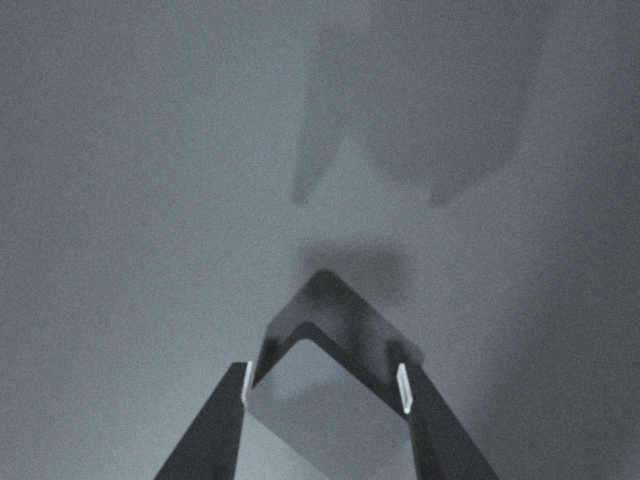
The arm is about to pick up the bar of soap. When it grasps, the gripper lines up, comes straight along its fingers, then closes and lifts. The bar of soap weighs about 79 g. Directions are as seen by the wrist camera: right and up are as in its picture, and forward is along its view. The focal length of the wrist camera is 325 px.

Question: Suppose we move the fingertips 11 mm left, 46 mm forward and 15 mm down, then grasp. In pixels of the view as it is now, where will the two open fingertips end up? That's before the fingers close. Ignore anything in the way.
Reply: (250, 362) and (358, 363)

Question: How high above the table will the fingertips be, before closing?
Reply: 8 mm

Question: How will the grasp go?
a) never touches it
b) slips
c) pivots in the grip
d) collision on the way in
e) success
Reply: d

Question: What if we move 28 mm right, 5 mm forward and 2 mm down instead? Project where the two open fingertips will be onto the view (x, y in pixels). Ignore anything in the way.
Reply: (320, 368) and (460, 370)

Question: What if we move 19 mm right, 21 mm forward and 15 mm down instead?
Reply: (301, 380) and (426, 382)

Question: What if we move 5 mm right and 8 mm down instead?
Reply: (265, 386) and (410, 388)
